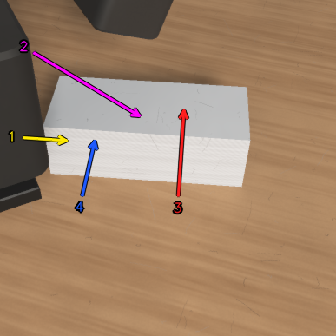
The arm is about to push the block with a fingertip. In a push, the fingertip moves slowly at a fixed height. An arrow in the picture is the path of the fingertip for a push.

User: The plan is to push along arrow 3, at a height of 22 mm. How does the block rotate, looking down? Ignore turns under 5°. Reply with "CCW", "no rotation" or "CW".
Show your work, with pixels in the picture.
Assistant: The push goes from (178, 195) to (183, 110).
In the picture, it goes mostly up.
The center of mass is at (149, 130). Projected to the push's height, it's at (149, 120).
The push's line passes right of the center of mass.
Pushing up, right of the center of mass, turns it counterclockwise.
Answer: CCW
